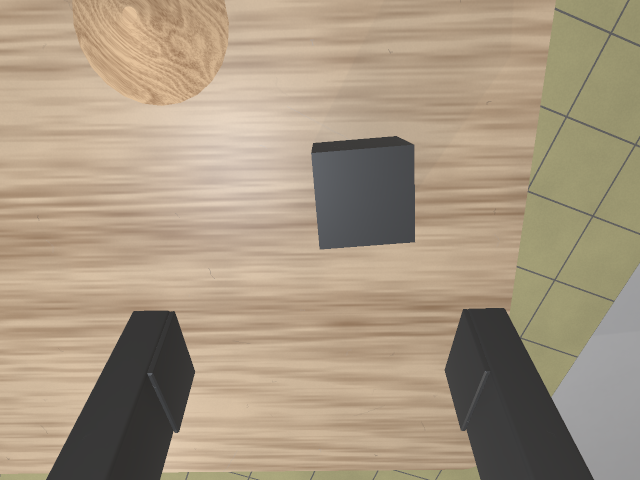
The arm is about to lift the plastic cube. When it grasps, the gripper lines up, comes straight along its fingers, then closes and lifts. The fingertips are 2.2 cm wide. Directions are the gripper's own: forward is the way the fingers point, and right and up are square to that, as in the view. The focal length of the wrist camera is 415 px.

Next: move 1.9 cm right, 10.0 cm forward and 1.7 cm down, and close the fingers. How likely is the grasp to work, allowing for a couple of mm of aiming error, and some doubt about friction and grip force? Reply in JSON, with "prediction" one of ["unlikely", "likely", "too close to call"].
{"prediction": "likely"}

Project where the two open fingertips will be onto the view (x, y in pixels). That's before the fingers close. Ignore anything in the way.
[292, 182] and [431, 181]

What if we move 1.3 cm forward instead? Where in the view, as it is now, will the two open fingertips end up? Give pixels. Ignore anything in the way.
[199, 300] and [439, 298]
